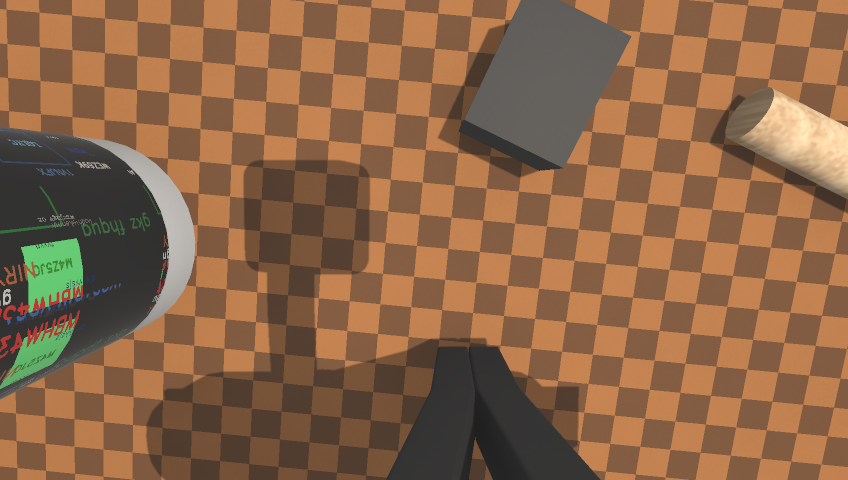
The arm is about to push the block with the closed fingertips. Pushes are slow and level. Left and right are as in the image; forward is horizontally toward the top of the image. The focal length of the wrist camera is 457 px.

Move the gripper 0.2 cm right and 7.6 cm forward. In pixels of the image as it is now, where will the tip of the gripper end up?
(476, 118)

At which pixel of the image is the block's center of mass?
(534, 89)

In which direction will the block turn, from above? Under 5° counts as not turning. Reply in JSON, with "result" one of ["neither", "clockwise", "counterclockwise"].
{"result": "clockwise"}

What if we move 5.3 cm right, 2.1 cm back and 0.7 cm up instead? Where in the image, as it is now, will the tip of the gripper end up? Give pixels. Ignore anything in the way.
(649, 447)

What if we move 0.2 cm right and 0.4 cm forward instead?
(475, 356)

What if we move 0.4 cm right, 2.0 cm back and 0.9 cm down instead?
(478, 416)

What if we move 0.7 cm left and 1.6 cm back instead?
(446, 418)
